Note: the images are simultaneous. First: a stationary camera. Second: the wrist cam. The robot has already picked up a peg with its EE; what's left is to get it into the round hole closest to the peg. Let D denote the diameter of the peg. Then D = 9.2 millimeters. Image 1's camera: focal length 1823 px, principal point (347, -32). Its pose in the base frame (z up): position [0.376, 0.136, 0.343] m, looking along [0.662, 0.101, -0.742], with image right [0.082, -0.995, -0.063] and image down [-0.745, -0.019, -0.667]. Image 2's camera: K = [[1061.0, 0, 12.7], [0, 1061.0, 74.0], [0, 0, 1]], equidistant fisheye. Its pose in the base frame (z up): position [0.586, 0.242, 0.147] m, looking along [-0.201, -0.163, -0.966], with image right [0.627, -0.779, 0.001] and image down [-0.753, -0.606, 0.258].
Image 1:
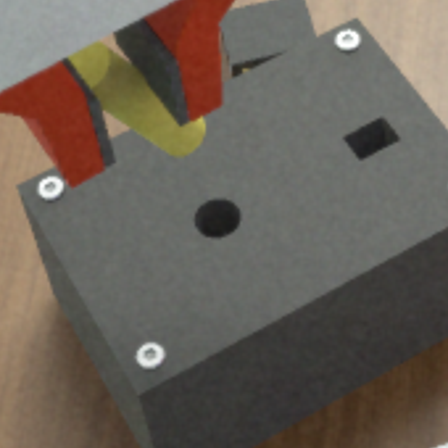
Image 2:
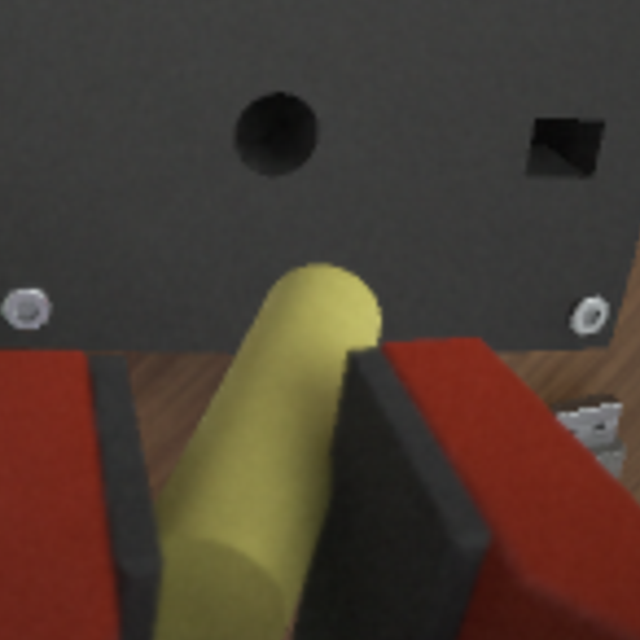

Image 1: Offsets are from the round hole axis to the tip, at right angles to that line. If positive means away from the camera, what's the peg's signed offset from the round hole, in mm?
-5 mm
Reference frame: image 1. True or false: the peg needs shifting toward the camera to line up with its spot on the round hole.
False
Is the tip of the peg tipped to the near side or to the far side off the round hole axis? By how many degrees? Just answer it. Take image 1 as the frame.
far side, 10 deg
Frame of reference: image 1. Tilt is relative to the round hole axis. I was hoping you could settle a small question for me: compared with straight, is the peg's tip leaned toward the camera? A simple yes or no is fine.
No
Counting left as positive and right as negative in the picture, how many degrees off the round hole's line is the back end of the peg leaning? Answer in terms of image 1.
23°
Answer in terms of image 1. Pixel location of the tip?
(183, 132)
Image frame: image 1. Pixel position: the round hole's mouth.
(217, 218)
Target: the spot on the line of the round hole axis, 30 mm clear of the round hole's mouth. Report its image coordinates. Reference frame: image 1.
(199, 127)
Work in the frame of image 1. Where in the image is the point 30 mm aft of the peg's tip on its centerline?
(97, 73)
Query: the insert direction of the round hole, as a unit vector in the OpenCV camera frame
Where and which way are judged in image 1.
[0.06, 0.67, 0.74]
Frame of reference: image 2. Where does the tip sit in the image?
(321, 319)
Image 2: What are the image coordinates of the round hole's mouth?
(276, 135)
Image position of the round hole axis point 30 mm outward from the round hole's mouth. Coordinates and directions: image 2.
(361, 250)
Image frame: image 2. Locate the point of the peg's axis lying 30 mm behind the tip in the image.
(218, 563)
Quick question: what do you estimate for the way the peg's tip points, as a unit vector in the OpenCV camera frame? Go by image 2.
[0.43, -0.23, 0.87]
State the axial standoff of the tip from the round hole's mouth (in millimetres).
35 mm
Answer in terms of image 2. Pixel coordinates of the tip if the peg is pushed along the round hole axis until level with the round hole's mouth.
(233, 164)
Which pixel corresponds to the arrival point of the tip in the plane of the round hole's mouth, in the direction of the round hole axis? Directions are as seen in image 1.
(206, 240)
